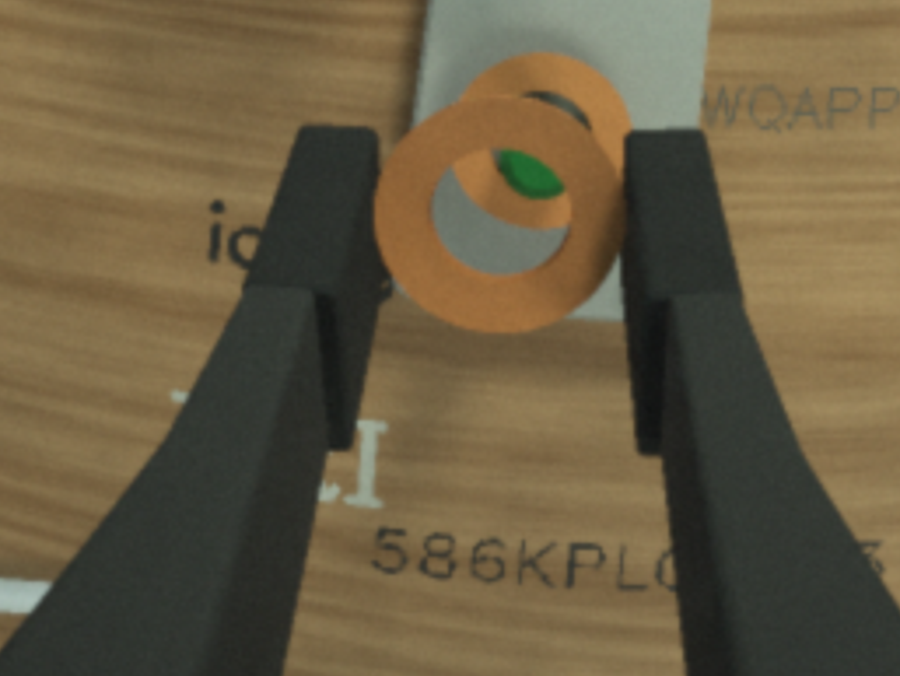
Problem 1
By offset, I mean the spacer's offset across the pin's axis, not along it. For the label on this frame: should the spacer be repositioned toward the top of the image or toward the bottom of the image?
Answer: Top
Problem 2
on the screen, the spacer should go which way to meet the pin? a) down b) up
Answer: b
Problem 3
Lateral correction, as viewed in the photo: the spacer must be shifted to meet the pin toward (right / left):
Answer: Right
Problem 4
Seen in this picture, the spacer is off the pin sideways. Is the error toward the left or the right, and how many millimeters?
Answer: Toward the left, 3.9 mm
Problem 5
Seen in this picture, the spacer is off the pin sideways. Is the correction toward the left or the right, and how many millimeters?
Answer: Toward the right, 3.9 mm
